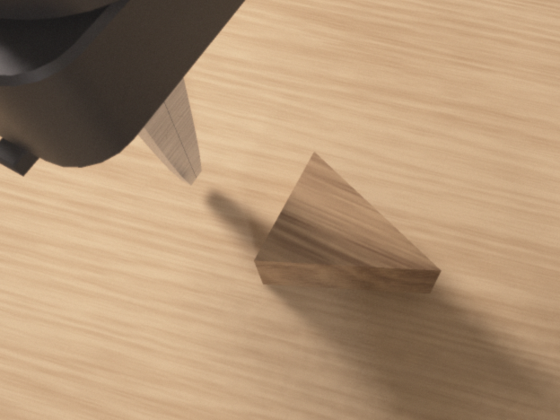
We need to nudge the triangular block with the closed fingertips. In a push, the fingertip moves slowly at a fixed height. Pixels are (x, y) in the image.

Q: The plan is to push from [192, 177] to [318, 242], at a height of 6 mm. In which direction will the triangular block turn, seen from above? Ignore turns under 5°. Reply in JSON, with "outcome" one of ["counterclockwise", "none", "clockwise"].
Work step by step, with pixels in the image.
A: In the image, it goes mostly right.
The center of mass is at [335, 239]. Projected to the push's height, it's at [335, 247].
The push's line passes through the center of mass.
Pushing right, through the center of mass, slides it with almost no turn.
Answer: {"outcome": "none"}
